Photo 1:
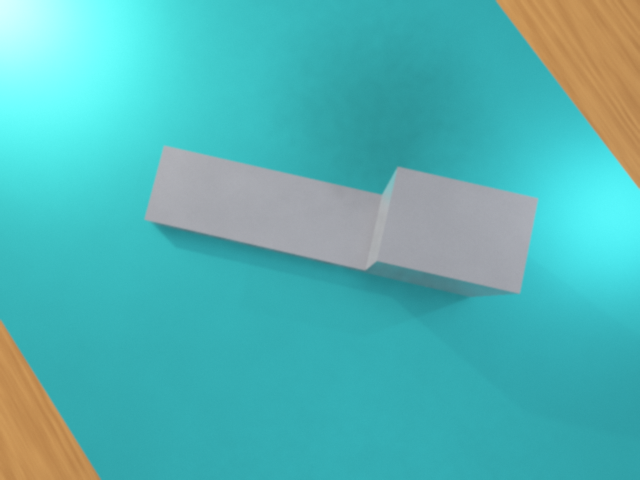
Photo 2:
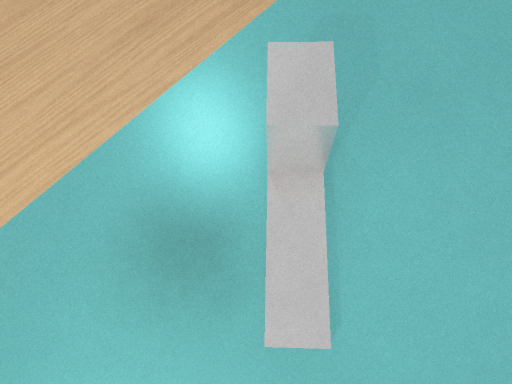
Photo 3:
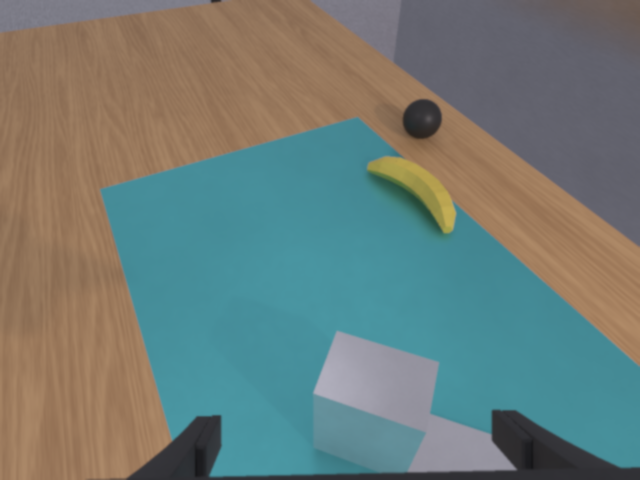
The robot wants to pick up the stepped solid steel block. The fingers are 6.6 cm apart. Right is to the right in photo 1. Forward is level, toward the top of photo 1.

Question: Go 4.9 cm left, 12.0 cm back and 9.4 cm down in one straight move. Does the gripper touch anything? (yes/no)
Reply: no
